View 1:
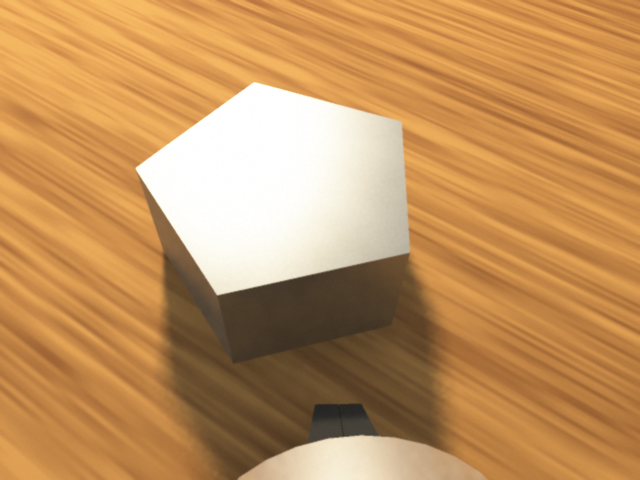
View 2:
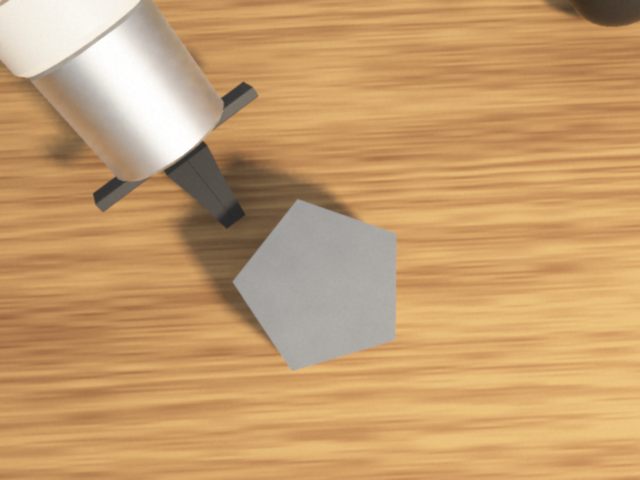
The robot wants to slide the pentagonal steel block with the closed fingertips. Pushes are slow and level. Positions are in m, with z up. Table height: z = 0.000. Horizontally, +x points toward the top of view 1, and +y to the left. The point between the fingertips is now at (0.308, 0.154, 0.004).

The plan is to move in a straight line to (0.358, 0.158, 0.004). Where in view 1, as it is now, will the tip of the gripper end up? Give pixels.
(322, 273)

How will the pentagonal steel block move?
It slides, and turns counterclockwise by about 5° (seen from above).
